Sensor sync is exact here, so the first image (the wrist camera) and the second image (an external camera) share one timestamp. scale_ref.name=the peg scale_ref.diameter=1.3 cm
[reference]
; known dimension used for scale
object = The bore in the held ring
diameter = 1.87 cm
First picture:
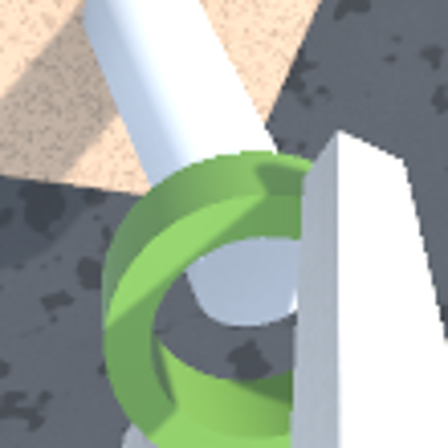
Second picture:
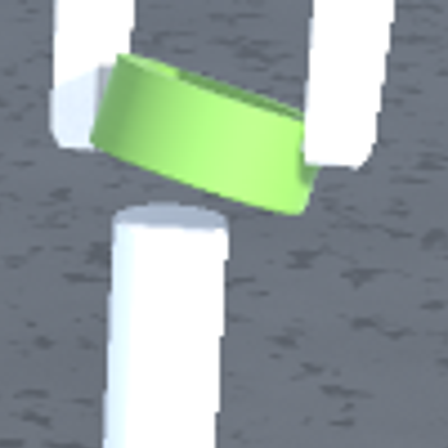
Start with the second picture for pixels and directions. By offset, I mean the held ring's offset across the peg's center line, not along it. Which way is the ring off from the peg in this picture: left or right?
right
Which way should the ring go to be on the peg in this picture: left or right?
left
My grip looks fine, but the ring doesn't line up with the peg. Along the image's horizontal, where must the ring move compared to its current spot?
To the left of it.
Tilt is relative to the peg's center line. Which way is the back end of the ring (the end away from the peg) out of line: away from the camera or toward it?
Away from the camera
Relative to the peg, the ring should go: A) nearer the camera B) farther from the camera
A
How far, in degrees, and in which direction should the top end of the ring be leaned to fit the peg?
16.2° to the left
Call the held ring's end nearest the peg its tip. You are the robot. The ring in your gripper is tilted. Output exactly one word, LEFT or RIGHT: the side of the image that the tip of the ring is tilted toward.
LEFT
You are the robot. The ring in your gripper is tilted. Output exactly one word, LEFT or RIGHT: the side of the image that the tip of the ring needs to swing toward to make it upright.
RIGHT
